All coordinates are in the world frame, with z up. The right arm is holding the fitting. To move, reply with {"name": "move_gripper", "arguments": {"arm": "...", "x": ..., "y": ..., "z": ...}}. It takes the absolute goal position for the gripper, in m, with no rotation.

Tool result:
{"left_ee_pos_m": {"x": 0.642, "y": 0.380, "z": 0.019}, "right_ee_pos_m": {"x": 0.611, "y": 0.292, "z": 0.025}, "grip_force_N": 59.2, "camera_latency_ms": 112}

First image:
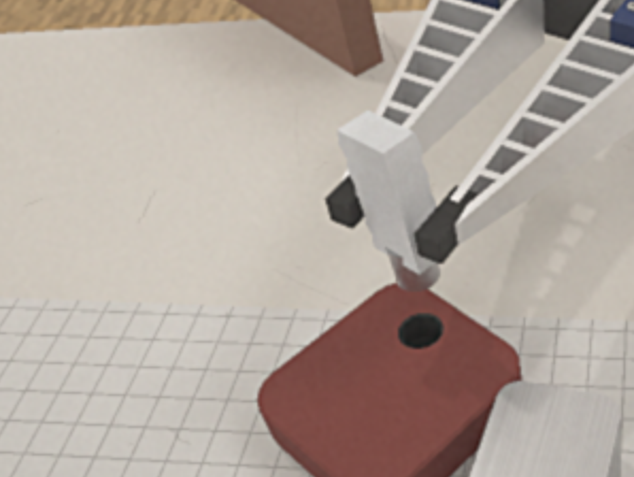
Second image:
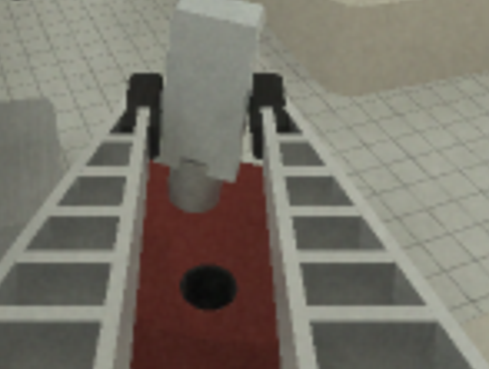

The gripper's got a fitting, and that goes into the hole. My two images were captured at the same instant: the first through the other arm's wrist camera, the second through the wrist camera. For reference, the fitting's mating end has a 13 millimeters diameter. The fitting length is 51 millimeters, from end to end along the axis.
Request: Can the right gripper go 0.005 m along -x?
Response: {"name": "move_gripper", "arguments": {"arm": "right", "x": 0.606, "y": 0.292, "z": 0.025}}
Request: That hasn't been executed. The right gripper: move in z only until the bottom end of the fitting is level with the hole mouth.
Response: {"name": "move_gripper", "arguments": {"arm": "right", "x": 0.611, "y": 0.292, "z": -0.003}}
